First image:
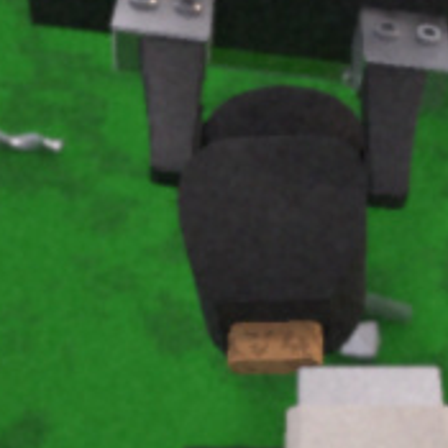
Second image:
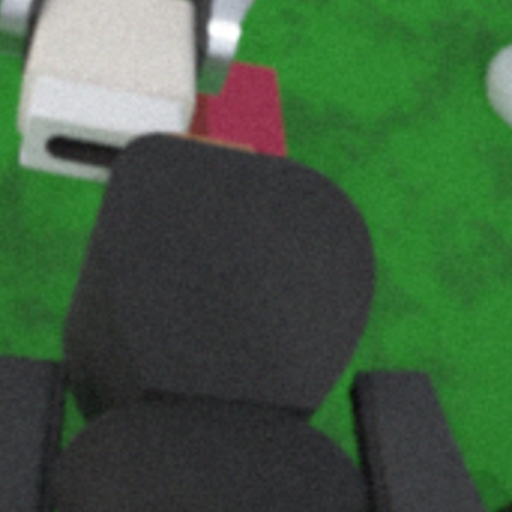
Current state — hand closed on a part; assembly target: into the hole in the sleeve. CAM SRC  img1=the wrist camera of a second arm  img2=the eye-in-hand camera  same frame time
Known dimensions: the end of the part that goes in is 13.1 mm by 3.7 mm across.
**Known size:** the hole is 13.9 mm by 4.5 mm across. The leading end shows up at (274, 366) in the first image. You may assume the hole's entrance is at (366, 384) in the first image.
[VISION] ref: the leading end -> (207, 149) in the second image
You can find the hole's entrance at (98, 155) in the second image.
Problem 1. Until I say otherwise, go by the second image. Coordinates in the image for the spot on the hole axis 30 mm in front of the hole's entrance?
(75, 354)
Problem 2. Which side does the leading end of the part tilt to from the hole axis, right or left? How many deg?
0 degrees
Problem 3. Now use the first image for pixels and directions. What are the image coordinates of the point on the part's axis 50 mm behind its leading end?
(282, 125)
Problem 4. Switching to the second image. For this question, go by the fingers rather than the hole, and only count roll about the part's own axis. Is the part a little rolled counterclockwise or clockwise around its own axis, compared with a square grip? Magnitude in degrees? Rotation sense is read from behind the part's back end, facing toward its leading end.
clockwise, 11 degrees
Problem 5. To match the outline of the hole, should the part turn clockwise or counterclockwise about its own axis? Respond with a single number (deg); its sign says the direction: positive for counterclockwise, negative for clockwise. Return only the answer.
3
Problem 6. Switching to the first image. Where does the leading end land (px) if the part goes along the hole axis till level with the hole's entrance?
(274, 367)
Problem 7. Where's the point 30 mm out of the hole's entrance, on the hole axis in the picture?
(359, 227)
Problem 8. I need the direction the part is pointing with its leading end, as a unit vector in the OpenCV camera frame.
[0.00, 0.80, -0.60]
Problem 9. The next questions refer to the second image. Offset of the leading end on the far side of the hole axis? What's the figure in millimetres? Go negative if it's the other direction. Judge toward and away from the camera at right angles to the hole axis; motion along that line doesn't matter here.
-2.4
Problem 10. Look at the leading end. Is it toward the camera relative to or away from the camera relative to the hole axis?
toward
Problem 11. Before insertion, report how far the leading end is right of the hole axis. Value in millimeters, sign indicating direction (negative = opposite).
13.4
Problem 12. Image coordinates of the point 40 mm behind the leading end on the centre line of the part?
(213, 437)
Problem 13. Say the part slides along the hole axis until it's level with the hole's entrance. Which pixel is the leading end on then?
(207, 148)
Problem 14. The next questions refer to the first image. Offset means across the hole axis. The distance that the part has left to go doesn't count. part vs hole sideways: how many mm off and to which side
12.8 mm, left
